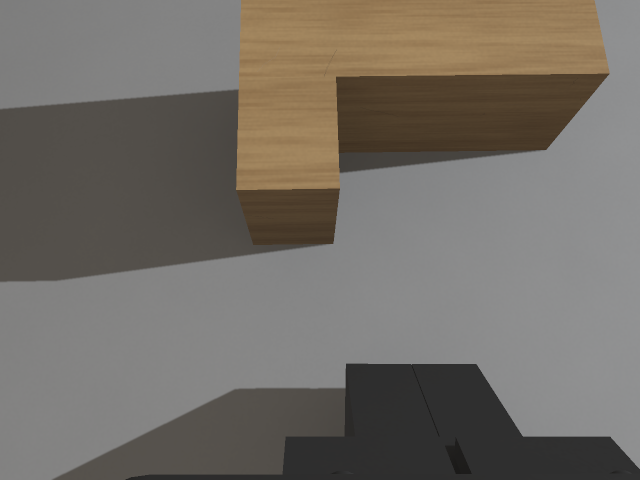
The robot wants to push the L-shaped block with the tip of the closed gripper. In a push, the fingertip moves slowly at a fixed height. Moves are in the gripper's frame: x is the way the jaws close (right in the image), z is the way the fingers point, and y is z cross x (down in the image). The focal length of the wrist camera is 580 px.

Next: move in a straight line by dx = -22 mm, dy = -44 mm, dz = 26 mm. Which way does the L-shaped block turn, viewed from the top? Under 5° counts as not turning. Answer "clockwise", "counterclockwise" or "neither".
clockwise
